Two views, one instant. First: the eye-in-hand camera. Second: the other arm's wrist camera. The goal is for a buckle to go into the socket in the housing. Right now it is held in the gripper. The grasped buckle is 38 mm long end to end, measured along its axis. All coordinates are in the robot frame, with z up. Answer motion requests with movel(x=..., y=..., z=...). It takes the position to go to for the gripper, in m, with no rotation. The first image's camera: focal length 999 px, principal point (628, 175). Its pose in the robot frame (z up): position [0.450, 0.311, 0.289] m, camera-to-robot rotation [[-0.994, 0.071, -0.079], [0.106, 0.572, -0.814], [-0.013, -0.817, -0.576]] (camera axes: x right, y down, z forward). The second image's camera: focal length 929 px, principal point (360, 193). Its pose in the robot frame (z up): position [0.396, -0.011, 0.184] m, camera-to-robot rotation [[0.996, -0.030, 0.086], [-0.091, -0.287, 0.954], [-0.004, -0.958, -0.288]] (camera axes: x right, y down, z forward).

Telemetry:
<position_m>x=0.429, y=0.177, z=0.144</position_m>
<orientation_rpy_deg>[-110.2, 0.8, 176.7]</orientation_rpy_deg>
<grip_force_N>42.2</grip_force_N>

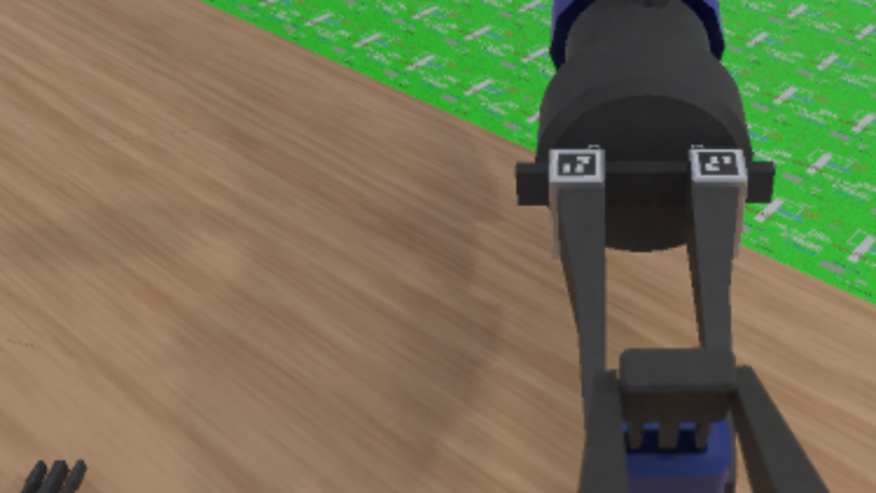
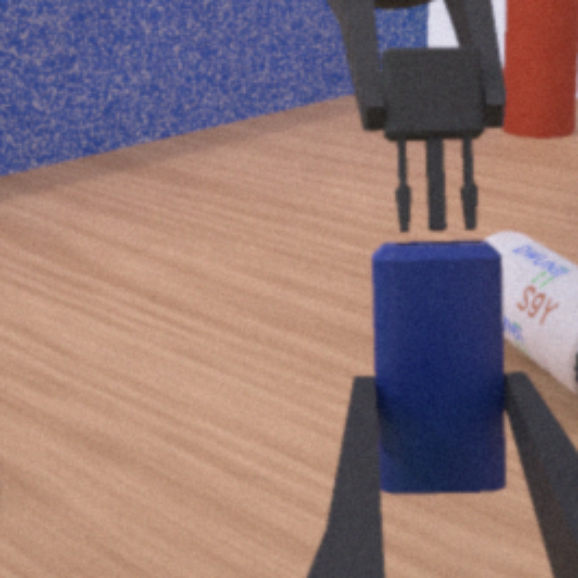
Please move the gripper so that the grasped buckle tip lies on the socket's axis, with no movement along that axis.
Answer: movel(x=0.429, y=0.177, z=0.144)

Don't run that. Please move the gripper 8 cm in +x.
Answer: movel(x=0.509, y=0.177, z=0.144)
